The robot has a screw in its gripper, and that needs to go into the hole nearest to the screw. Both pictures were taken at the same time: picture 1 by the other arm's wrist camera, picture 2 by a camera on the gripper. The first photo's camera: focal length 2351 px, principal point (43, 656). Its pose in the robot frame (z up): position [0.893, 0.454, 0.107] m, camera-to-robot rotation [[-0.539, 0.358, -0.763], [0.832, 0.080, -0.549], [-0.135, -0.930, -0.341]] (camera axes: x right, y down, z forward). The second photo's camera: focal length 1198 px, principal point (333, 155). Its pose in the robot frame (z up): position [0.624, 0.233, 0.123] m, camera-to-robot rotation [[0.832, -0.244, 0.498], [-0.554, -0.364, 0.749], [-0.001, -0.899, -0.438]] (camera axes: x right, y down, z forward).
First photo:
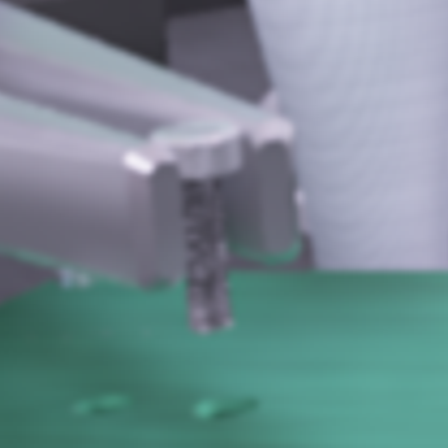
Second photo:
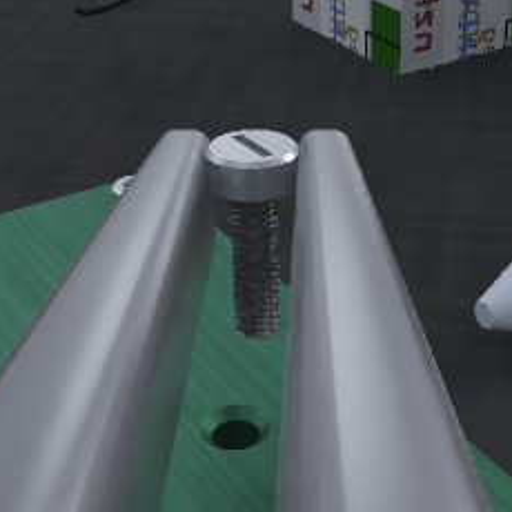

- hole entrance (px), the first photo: (225, 407)
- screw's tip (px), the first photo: (210, 326)
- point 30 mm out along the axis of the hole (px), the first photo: (195, 134)
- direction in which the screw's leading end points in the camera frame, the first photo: [0.11, 0.91, 0.39]
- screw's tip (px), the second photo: (257, 328)
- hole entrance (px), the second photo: (235, 426)
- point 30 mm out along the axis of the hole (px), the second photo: (223, 177)
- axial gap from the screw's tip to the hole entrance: 10 mm
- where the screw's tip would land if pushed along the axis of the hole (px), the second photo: (260, 405)
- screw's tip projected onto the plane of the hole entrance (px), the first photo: (221, 417)
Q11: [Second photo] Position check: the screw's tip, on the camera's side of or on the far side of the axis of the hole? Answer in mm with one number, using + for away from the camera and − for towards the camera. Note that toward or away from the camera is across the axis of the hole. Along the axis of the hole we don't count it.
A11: 3
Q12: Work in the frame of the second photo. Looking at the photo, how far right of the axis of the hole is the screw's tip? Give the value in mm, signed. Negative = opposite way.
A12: 3
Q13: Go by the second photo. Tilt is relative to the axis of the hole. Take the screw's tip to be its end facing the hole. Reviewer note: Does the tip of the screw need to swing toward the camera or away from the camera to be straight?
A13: The tip needs to swing 3° away from the camera.
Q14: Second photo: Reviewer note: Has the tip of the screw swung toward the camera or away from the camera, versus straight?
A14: The tip has swung 3° toward the camera.
